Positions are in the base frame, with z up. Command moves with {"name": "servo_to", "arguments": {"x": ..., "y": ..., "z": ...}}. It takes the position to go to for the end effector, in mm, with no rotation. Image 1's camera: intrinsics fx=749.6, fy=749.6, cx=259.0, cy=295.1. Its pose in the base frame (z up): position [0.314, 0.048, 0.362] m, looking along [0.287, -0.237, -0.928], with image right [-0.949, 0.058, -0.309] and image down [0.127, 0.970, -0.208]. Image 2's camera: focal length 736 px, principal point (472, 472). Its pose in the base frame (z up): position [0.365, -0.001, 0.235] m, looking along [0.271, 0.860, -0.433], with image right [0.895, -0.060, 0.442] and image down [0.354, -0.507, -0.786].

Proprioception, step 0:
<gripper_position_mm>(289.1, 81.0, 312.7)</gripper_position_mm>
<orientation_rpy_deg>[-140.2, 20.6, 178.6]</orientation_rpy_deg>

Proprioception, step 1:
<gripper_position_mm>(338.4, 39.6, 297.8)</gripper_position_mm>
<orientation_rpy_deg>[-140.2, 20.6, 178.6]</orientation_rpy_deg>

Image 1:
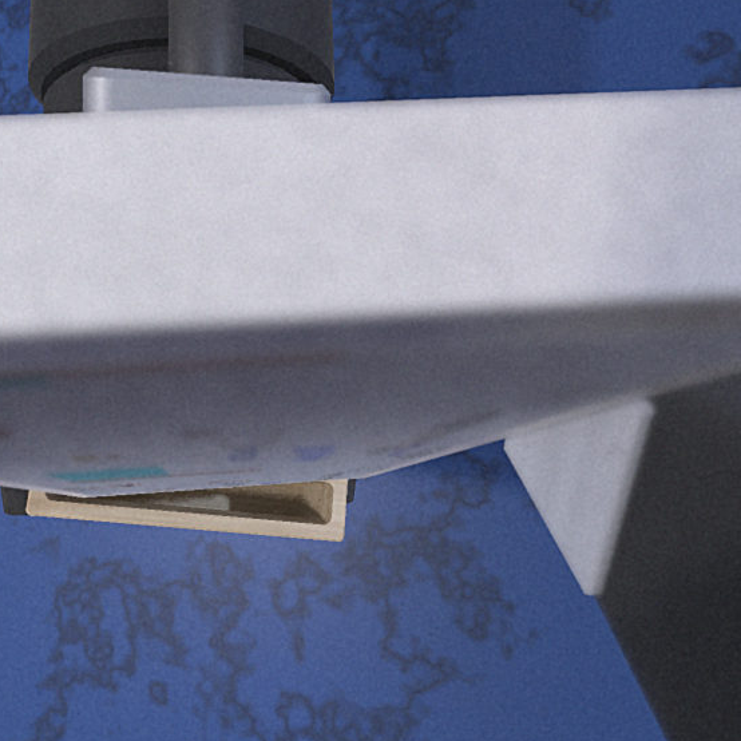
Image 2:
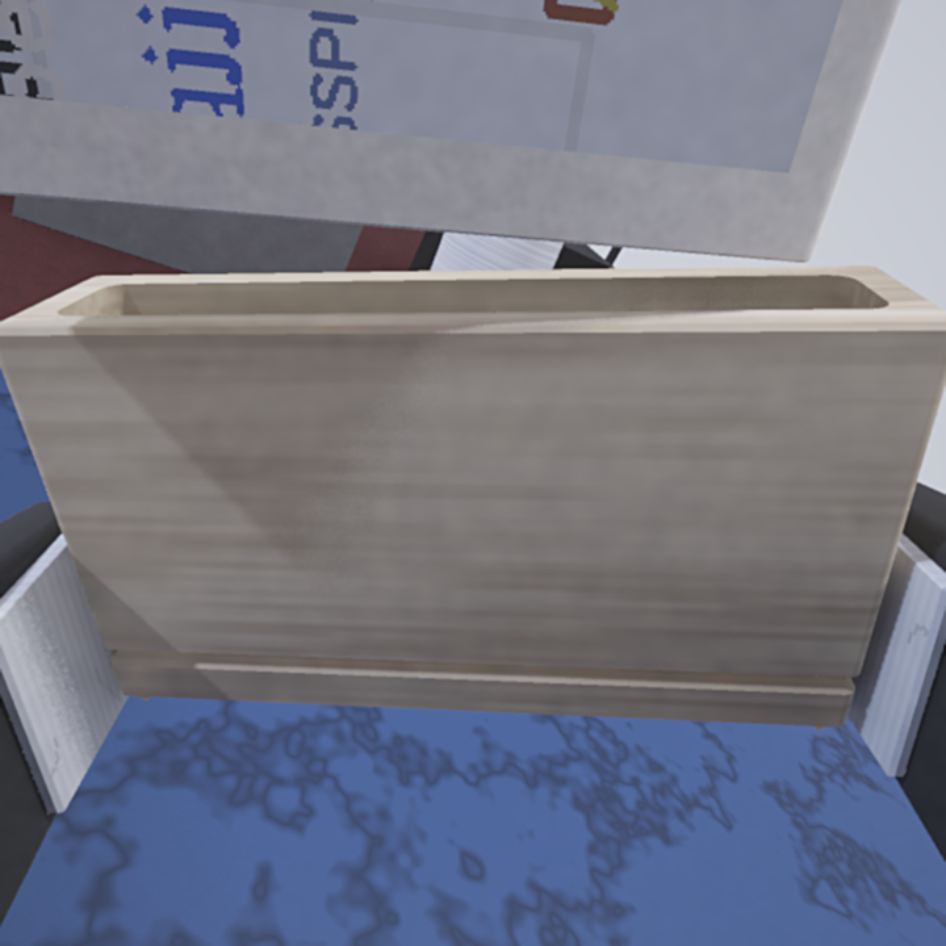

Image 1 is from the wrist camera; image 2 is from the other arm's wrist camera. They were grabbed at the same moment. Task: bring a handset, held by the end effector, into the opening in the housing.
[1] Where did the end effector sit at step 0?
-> (289.1, 81.0, 312.7)

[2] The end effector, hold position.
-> {"name": "servo_to", "arguments": {"x": 338.4, "y": 39.6, "z": 297.8}}
